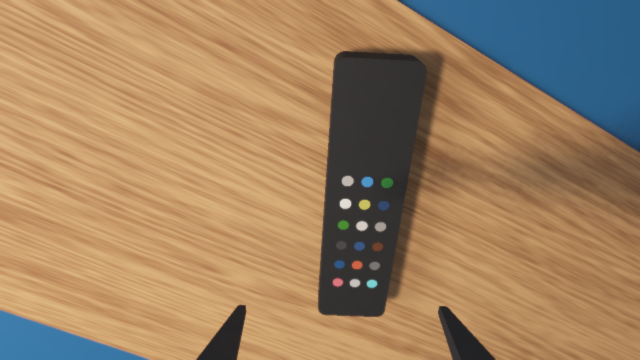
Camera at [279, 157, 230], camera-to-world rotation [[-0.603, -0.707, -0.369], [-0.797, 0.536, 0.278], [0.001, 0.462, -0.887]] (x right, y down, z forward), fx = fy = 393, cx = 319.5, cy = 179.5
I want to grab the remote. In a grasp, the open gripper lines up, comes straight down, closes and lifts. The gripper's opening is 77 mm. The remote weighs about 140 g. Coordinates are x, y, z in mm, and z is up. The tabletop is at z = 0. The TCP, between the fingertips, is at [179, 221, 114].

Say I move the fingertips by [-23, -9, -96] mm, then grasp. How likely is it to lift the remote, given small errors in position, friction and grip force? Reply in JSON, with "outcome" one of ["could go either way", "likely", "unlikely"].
{"outcome": "could go either way"}
